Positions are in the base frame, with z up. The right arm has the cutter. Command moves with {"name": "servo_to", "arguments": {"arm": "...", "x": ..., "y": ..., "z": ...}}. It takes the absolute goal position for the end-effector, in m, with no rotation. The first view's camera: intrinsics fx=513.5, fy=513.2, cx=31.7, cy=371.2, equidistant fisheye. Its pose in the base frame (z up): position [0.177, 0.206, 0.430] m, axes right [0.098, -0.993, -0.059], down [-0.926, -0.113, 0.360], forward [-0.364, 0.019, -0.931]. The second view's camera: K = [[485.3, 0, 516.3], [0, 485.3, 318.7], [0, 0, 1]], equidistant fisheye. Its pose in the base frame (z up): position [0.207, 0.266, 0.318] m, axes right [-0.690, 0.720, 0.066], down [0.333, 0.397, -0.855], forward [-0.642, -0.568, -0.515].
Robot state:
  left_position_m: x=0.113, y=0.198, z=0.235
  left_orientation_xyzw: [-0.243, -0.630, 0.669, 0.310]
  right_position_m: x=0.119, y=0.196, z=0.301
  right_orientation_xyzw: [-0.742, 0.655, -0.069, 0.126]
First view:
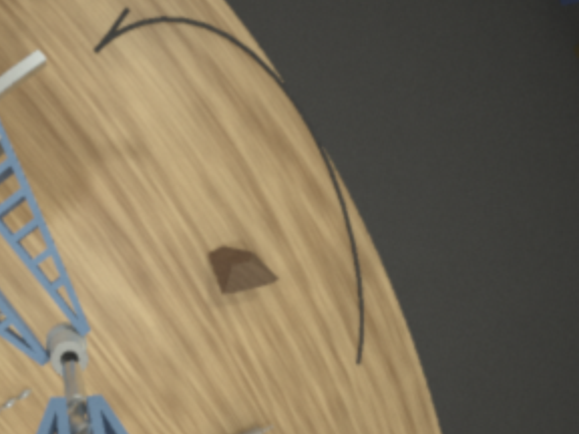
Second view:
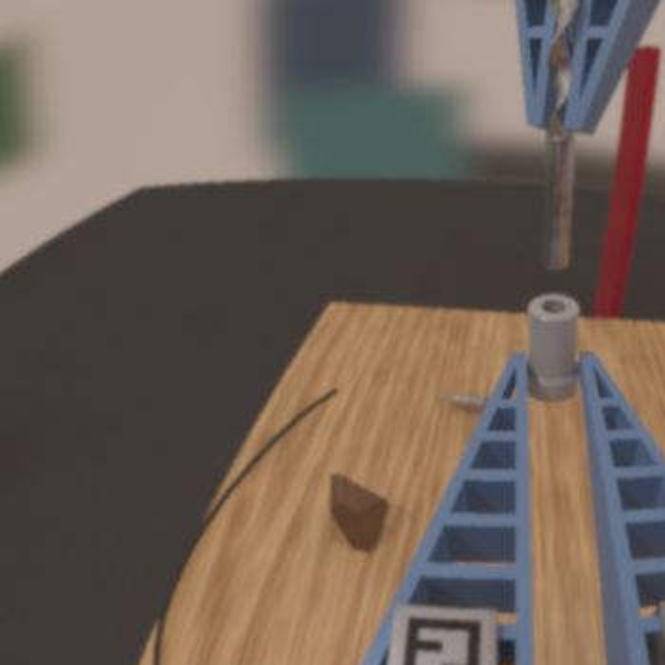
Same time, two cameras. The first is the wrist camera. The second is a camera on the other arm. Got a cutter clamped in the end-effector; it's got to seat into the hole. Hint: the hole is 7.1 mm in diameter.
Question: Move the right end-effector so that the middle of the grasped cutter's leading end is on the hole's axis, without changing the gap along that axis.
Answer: {"name": "servo_to", "arguments": {"arm": "right", "x": 0.119, "y": 0.196, "z": 0.301}}
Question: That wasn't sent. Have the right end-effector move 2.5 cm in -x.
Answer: {"name": "servo_to", "arguments": {"arm": "right", "x": 0.094, "y": 0.196, "z": 0.301}}
